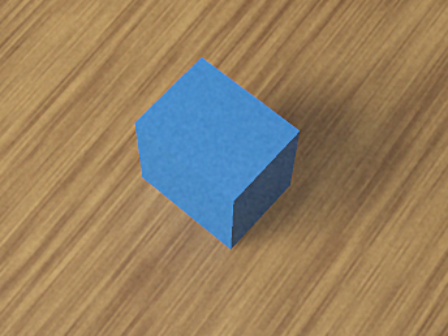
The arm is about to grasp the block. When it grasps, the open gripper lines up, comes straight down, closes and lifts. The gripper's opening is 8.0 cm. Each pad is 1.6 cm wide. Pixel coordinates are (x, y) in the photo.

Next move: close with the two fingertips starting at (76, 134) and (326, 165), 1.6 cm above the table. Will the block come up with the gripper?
Yes.
